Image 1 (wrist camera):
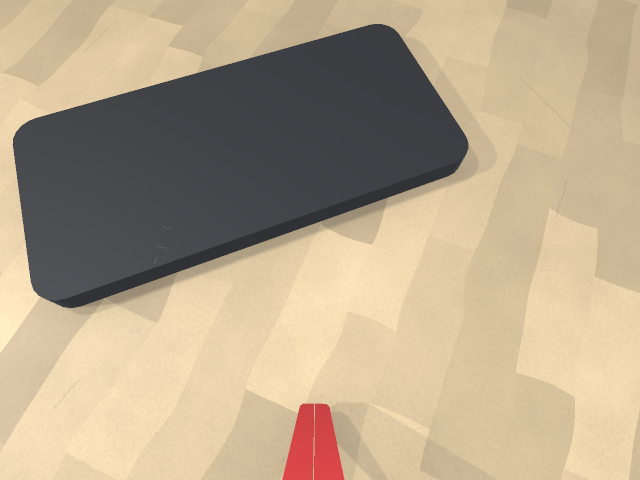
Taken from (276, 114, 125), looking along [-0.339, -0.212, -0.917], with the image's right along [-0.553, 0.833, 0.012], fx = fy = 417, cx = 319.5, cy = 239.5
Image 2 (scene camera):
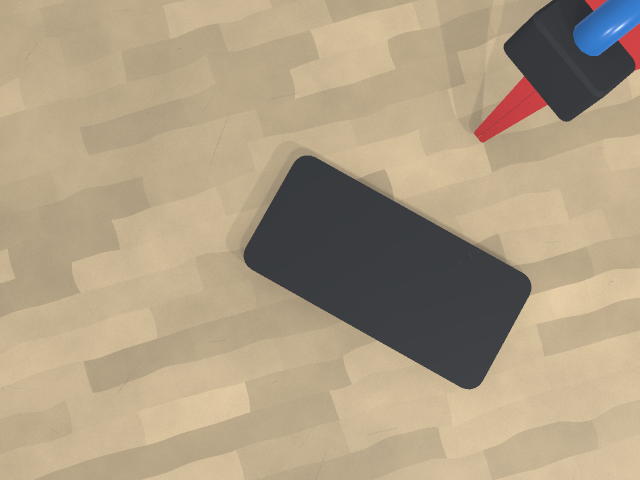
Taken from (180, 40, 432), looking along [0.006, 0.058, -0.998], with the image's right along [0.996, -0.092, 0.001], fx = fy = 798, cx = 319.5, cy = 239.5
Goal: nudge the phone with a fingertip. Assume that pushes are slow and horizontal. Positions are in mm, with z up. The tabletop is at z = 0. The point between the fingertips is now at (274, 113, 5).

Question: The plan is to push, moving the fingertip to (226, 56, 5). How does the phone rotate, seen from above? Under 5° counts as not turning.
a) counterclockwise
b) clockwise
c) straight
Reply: c

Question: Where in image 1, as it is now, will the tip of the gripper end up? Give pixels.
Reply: (251, 181)

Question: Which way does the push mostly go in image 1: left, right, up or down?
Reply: up

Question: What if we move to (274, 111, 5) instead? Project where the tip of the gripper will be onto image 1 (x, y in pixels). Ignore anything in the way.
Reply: (310, 407)
